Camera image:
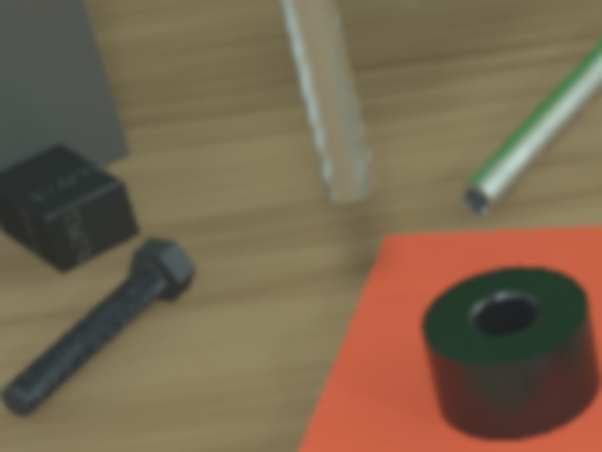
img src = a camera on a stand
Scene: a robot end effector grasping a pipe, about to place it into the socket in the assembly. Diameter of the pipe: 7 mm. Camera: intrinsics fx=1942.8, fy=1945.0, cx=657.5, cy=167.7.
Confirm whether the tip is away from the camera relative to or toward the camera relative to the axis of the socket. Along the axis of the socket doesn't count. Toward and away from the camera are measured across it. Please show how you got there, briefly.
Tip at (351, 188), socket at (504, 313)
Gap along the axis ≈ 20.5 mm
Pushed straight in, it lands at (380, 310)
Its miss has a component of 30.5 px away from the camera
Scale that way ≈ 3.95 px/mm
Offset = 30.5 / 3.95 = 7.7 mm
Answer: away

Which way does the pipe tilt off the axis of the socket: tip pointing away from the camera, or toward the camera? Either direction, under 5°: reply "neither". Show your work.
Tip at (351, 188)
20 mm back along its center line: (321, 60)
If it were straight, that would be at (321, 60)
The difference has a component of 0.0 px away from the camera
At about 3.34 px/mm, that's 0.0 / 3.34 = 0.0 mm
Its upper end leans asin(0.0 / 20) = 0° that way
Answer: neither

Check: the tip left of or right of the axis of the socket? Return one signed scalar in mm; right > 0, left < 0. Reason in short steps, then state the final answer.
Tip at (351, 188), socket at (504, 313)
Gap along the axis ≈ 20.5 mm
Pushed straight in, it lands at (380, 310)
Its miss has a component of 121.0 px left
Scale that way ≈ 7.12 px/mm
Offset = 121.0 / 7.12 = 17.0 mm
Answer: -17.0
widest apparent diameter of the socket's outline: 67 px
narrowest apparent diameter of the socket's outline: 38 px
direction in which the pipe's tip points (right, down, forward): [0.12, 0.85, 0.51]
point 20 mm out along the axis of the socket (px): (481, 193)
